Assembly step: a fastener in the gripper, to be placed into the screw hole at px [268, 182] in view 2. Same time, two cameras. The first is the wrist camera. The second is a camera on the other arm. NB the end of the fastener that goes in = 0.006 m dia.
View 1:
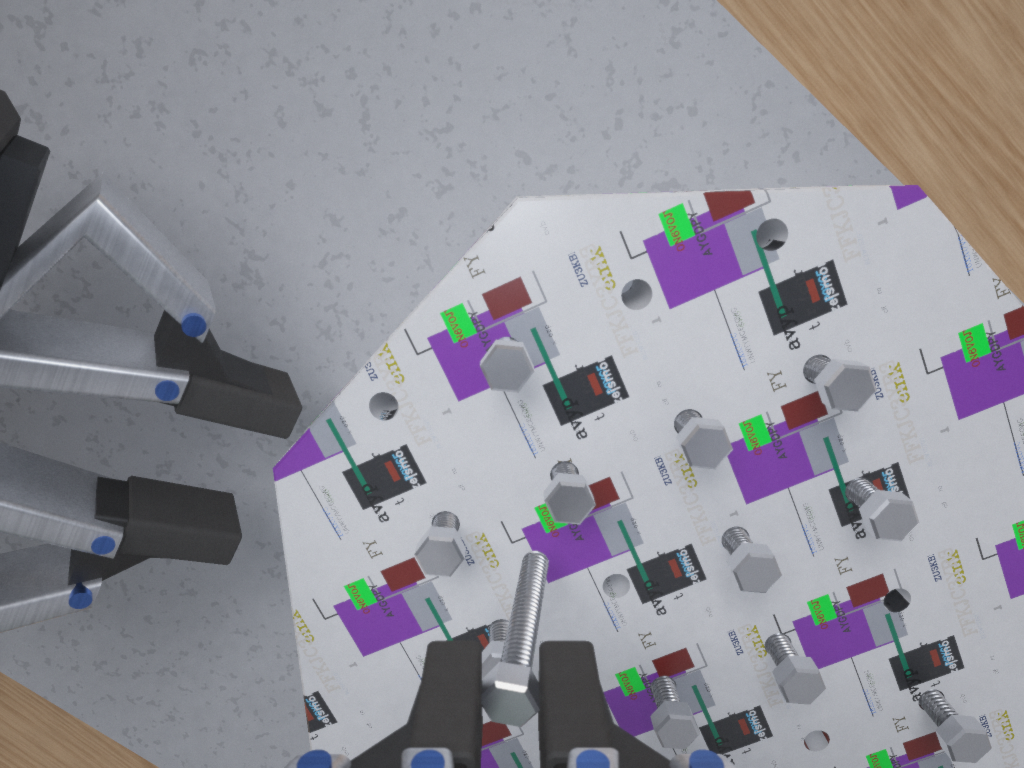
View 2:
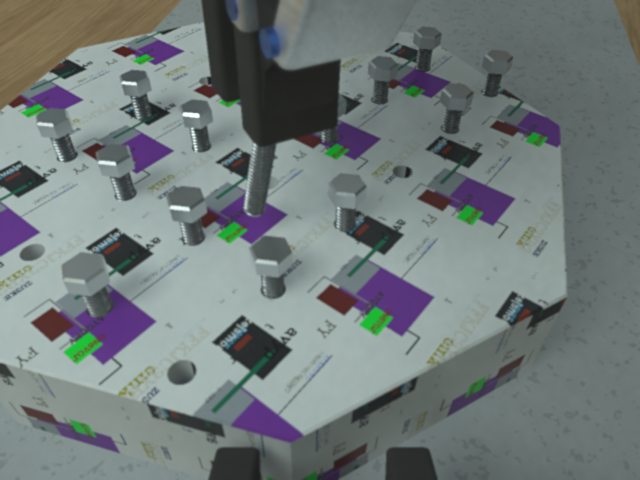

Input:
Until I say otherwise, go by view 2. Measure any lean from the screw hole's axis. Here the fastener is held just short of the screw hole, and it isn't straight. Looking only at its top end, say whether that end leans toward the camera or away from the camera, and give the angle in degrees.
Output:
Toward the camera, 6°

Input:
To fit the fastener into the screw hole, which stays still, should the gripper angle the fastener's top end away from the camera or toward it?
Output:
Angle the top end 6 degrees away from the camera.

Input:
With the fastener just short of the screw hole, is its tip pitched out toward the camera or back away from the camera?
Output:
Back away from the camera

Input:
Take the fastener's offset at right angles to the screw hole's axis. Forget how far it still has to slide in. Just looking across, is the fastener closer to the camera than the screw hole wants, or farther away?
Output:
closer

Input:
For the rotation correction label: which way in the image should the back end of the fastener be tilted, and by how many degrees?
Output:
Left, 10°

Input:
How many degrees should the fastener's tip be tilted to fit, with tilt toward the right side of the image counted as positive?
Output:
10°

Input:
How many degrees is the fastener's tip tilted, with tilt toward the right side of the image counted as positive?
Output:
-10°

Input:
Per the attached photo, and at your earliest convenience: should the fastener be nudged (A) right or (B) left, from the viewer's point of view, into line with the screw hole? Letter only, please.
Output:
A

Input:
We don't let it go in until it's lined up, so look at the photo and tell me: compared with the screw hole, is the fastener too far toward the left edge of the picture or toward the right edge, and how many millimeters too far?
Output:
Toward the left edge, 5 mm

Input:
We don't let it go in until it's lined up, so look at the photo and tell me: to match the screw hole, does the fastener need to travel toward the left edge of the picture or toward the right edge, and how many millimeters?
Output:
Toward the right edge, 5 mm
